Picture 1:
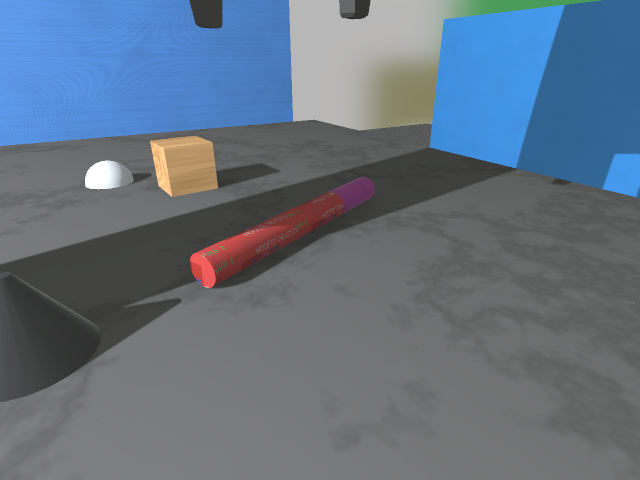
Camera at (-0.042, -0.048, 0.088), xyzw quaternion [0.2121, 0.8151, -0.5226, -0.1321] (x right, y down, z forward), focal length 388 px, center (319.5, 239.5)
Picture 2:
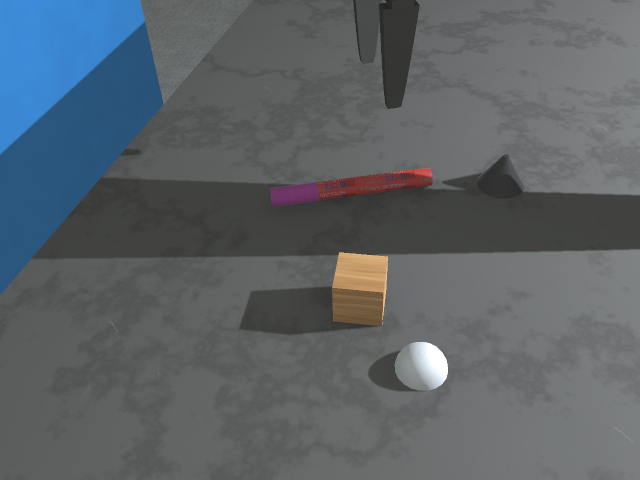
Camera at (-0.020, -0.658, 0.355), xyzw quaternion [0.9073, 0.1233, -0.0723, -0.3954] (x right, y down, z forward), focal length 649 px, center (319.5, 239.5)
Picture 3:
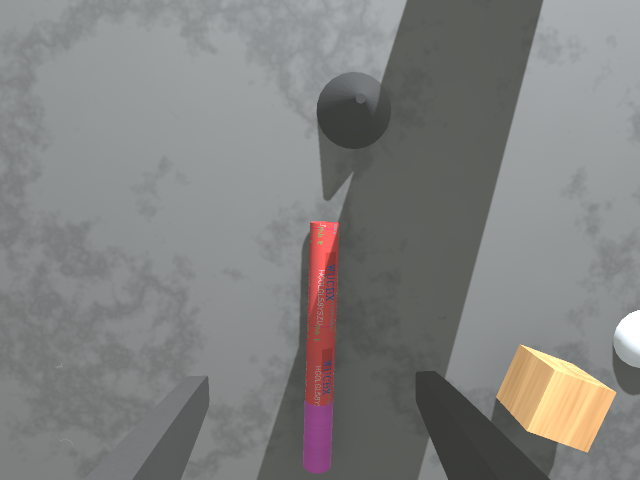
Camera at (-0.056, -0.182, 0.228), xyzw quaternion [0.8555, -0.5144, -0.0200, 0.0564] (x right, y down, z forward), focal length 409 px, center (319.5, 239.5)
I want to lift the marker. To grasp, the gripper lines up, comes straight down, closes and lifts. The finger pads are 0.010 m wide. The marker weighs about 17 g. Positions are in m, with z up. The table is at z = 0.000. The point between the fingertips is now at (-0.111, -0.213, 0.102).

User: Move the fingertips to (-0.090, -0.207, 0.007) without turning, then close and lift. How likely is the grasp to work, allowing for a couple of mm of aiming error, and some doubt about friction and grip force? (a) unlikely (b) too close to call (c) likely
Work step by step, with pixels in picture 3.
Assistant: Open fingertips: (259, 268) and (381, 266)
Their height above the table: 0.007 m
Way in: clear.
The fingers overlap it by 0.009 m from their tips.
Width at the pads: 0.015 m
Once gripped, the pads press on it head-on.
Weight: about 17 g
Center of mass: (320, 348), 0.046 m horizontally from the middle of where it's gripped
The pads can hold that.
Answer: c
